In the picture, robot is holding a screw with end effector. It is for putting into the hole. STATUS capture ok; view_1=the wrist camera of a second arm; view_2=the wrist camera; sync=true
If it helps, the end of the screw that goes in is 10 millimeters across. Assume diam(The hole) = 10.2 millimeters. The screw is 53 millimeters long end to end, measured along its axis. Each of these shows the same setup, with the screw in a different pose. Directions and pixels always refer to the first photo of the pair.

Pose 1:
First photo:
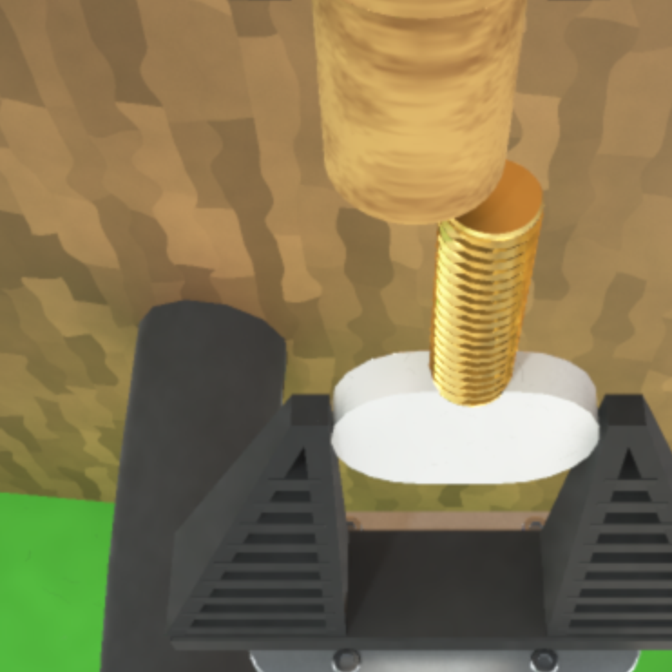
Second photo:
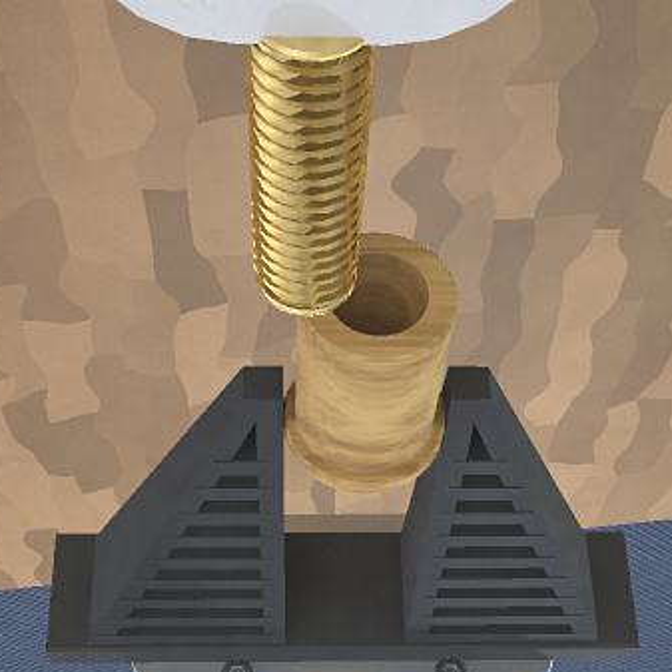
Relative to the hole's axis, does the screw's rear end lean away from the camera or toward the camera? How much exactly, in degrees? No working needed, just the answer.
0°

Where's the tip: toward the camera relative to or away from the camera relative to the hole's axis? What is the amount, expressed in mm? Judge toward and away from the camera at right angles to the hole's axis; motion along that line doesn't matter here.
Toward, 0.4 mm

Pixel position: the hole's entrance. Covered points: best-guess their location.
(414, 156)

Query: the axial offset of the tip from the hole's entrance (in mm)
3.8 mm

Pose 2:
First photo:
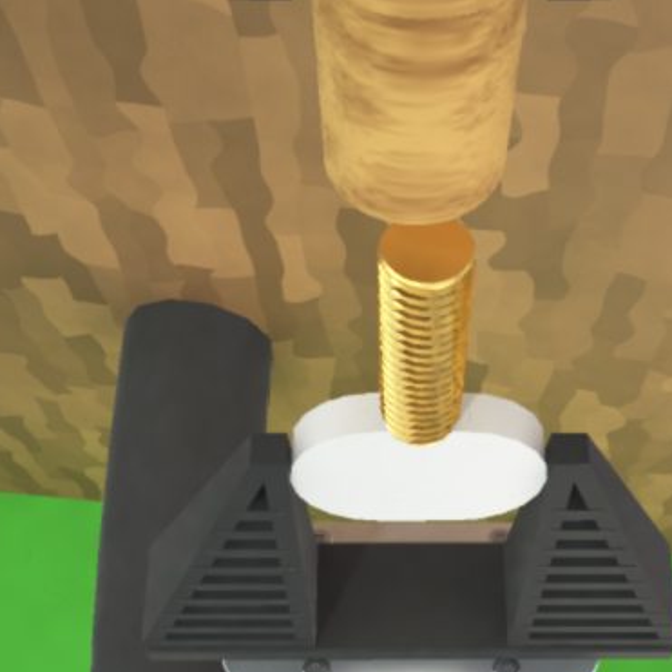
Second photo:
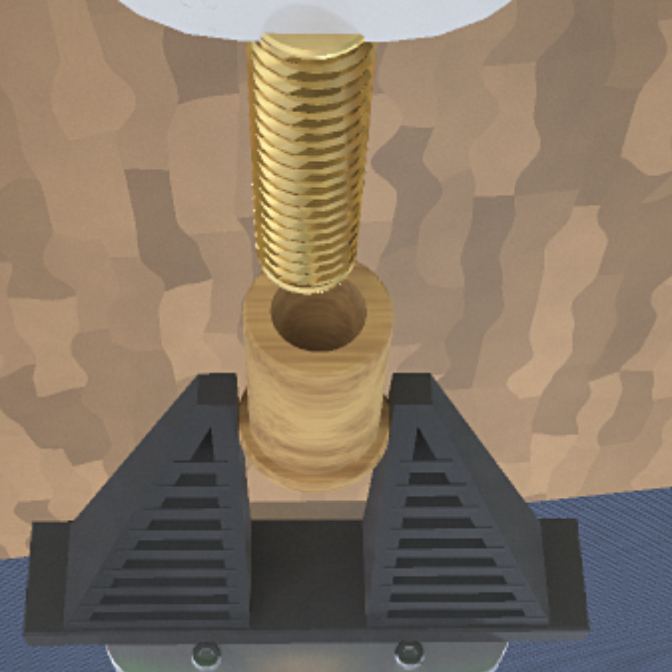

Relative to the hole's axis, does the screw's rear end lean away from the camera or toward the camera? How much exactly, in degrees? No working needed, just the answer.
Toward, 2°

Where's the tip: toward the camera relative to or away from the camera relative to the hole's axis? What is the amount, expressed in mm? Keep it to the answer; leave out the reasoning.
Toward, 1.0 mm

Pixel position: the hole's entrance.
(414, 156)

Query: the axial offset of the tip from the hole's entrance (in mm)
11.1 mm

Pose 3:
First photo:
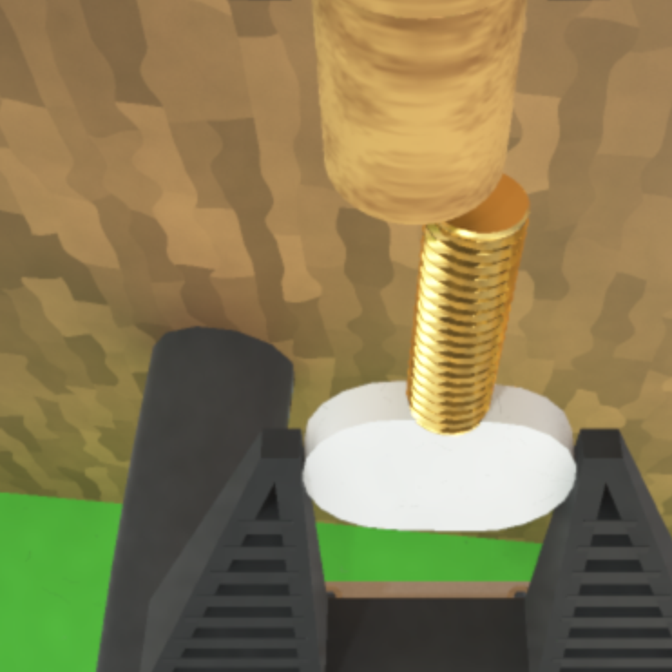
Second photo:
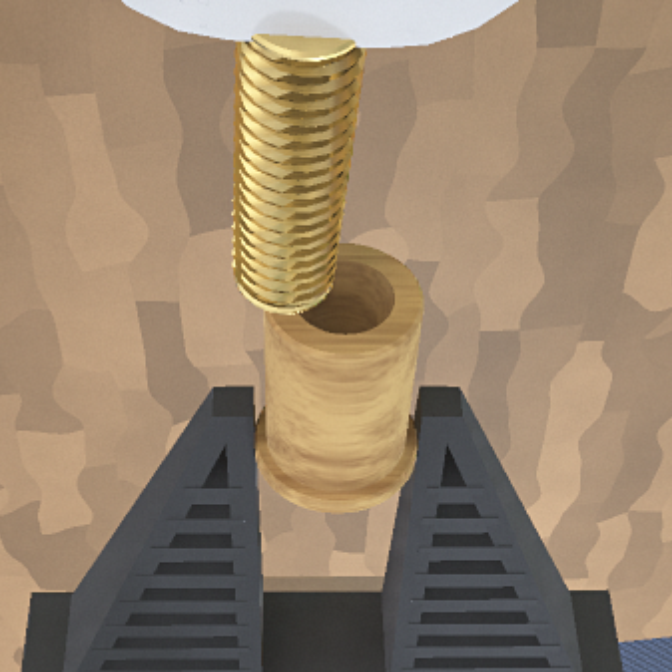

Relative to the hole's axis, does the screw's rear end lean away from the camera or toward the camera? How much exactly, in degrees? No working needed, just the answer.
Toward, 8°

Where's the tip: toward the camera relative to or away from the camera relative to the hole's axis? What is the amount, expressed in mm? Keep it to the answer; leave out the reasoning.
Toward, 0.8 mm

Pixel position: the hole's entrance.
(414, 156)

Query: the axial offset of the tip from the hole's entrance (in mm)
4.1 mm

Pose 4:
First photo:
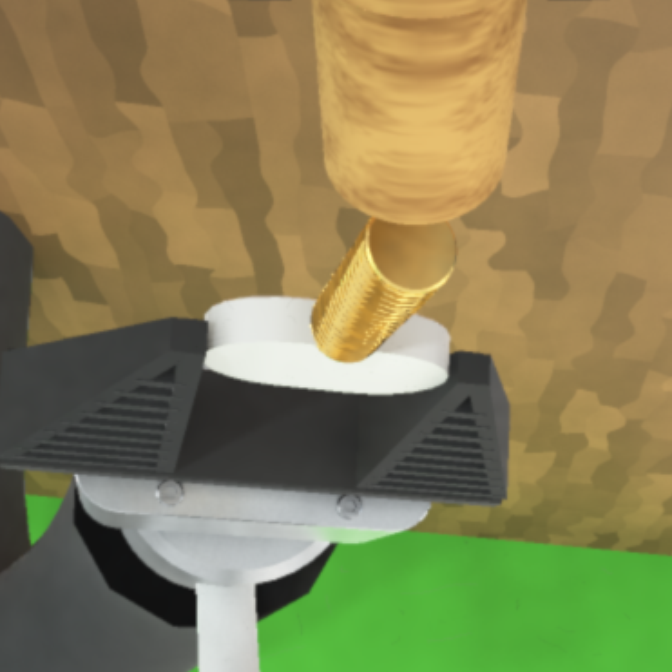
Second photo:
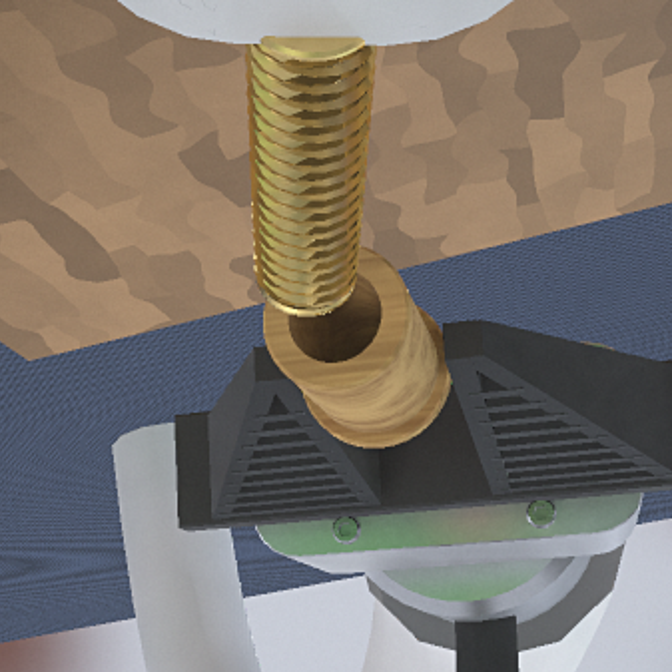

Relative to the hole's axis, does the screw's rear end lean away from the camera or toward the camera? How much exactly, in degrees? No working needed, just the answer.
Away, 19°

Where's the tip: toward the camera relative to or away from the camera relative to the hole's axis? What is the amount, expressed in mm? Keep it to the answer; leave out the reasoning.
0.0 mm

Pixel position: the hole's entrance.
(414, 156)

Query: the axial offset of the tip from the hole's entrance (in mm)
12.2 mm
